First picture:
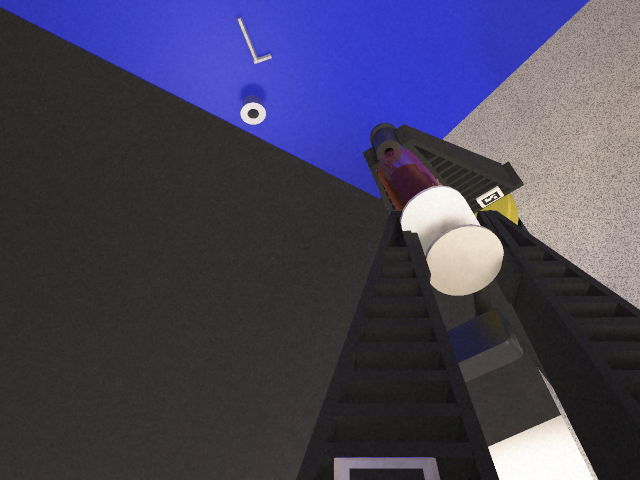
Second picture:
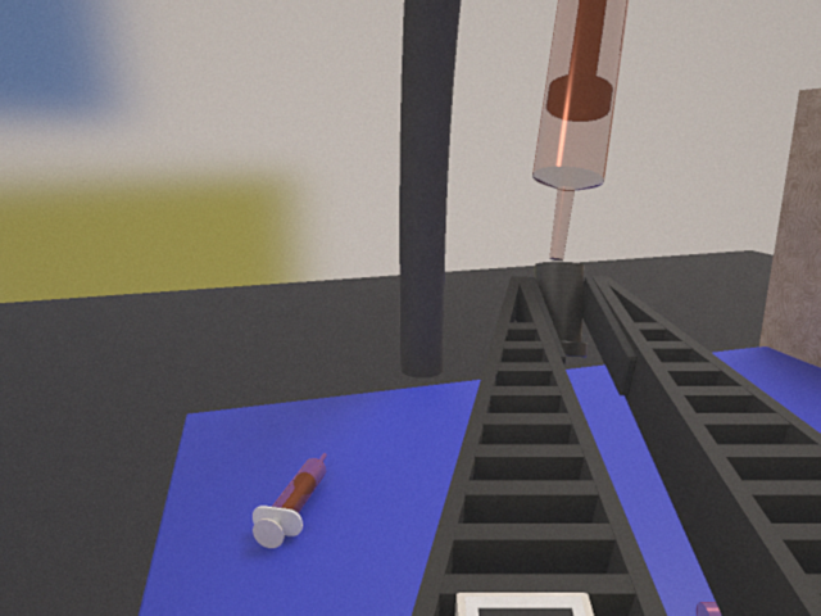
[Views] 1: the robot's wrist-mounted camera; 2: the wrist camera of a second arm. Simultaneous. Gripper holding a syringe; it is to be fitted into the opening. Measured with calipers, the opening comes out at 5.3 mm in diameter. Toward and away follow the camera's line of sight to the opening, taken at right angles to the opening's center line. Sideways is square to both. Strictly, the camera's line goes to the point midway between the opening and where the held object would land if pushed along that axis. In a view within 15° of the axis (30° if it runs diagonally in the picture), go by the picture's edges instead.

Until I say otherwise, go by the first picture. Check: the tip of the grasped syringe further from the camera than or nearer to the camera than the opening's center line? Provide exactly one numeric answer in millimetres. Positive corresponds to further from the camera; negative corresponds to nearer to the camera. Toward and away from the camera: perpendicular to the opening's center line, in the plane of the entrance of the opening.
0.7
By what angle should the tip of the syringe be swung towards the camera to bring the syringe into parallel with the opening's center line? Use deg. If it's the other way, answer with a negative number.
3
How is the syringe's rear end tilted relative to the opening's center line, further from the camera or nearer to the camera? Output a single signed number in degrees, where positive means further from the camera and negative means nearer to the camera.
-3
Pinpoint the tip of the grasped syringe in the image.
(388, 155)
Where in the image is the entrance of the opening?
(389, 152)
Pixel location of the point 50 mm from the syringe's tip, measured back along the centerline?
(411, 187)
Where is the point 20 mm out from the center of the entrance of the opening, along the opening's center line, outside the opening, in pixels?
(394, 166)
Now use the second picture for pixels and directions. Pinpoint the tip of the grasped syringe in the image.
(556, 259)
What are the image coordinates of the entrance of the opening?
(559, 265)
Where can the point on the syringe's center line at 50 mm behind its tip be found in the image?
(579, 92)
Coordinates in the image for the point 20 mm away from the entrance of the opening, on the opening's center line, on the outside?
(561, 196)
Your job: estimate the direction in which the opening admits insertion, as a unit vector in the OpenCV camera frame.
[-0.05, 1.00, -0.07]
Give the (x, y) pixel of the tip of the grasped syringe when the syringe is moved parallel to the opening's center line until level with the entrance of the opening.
(556, 264)
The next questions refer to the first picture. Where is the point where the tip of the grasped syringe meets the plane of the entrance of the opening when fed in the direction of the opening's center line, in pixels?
(388, 154)
